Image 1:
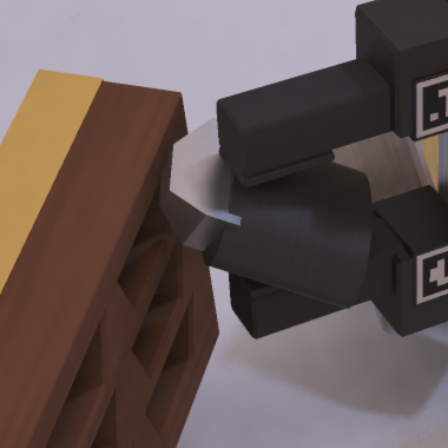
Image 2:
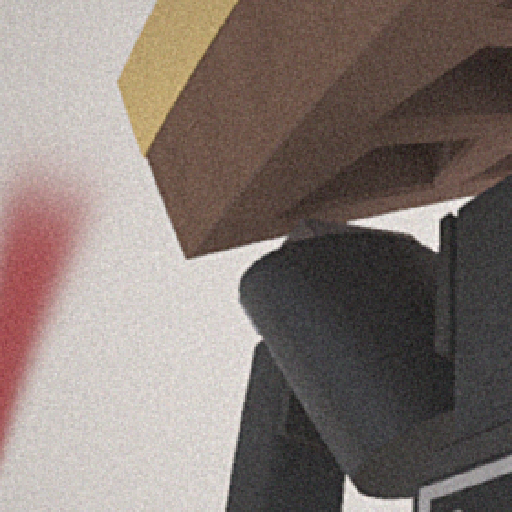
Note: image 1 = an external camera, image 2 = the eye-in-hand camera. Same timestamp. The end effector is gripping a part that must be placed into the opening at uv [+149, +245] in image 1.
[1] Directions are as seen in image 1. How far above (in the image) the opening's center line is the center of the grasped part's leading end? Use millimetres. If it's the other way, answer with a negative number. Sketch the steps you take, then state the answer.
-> Leading end at [165, 177], opening at [149, 245]
Gap along the axis ≈ 3.1 mm
Pushed straight in, it lands at [153, 175]
Its miss has a component of 69.4 px up in the image
Scale that way ≈ 4.36 px/mm
Offset = 69.4 / 4.36 = 15.9 mm
Final answer: 15.9
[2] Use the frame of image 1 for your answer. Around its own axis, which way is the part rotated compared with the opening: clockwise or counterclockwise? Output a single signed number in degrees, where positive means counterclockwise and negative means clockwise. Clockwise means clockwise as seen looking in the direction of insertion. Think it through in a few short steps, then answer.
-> Across its leading end, its midline runs from [160, 188] to [171, 166]
Matched to the opening, that would run from [160, 187] to [171, 168]
So it's rolled about 8° clockwise
Final answer: -8
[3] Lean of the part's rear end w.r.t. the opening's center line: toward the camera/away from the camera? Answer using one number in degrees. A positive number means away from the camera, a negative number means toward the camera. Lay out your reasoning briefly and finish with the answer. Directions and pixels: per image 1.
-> If it were straight, the part would be seen about 73° from end-on
It's seen about 101° from end-on
Its rear end leans 101 - 73 = 28° away from the camera, so its leading end points toward the camera
Final answer: 28
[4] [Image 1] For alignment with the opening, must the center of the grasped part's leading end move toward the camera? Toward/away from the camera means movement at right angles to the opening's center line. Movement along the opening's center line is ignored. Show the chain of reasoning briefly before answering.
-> Image 1: leading end at [165, 177], opening at [149, 245]
Image 2: leading end at [320, 238], opening at [396, 173]
Let g be the gap along the axis, d the offset away from image 1's camera, and s the offset downward in image 1
s ≈ -15.9 mm
In image 1 it looks 1.1 mm out along the axis: 0.96 g + 0.29 d + 0.01 s = 1.1
In image 2 it looks 4.0 mm out along the axis: 0.96 g - 0.29 d + 0.04 s = 4.0
Solving: g = 3.1 mm, d = -5.8 mm
Final answer: no
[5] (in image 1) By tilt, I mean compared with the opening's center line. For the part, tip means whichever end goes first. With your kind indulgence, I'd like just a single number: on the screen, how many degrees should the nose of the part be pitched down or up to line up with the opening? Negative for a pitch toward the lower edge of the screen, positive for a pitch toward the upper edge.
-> -9°
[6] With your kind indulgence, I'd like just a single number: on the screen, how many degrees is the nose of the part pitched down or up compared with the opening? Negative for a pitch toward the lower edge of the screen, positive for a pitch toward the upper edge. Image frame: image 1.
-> +9°
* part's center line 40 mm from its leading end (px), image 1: [327, 229]
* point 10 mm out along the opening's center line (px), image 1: [191, 252]
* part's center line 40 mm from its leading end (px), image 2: [450, 408]
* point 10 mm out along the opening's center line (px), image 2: [422, 225]
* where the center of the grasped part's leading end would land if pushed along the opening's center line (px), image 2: [313, 222]
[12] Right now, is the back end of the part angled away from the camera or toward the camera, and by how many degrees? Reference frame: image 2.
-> Toward the camera, 28 degrees
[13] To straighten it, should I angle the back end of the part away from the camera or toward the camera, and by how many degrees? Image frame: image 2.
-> Away from the camera, 28 degrees
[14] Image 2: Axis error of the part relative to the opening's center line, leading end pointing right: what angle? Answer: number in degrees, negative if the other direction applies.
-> -10
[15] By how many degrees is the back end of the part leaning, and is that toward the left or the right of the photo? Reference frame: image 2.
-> 10°, toward the right.
